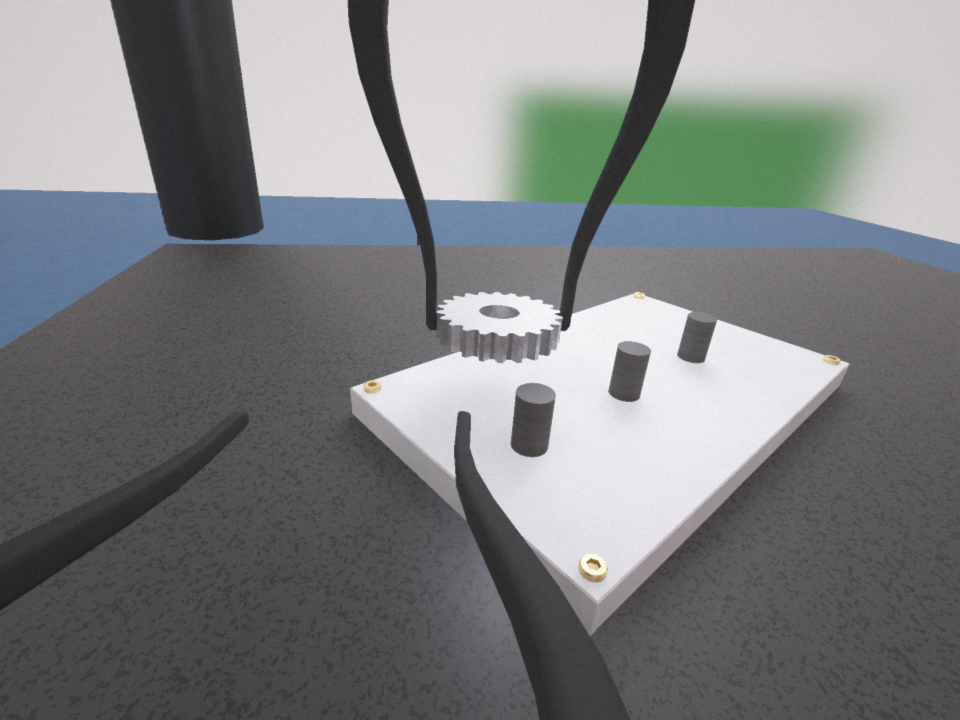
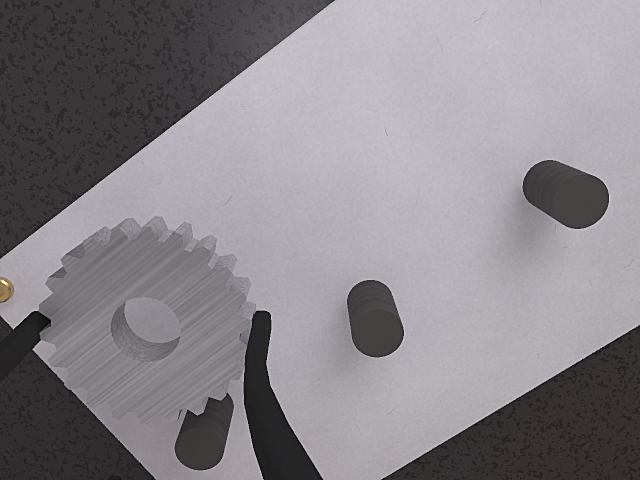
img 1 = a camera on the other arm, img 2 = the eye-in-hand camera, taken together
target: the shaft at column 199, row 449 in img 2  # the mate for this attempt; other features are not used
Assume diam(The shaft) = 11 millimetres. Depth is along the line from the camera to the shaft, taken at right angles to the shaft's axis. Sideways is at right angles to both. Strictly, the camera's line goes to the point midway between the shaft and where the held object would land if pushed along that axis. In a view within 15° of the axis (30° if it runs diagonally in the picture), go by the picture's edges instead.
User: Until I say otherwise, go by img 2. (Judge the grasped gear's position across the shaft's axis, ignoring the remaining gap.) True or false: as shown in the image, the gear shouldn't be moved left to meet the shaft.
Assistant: True

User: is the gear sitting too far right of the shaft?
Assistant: no

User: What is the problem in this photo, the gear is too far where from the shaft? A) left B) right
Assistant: A

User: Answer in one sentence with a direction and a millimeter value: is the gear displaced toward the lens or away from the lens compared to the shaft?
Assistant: It is displaced 28 mm toward the lens.

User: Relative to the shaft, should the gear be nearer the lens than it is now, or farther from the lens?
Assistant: Farther

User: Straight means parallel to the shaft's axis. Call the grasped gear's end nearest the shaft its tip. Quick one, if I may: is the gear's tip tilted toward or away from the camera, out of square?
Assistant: Away
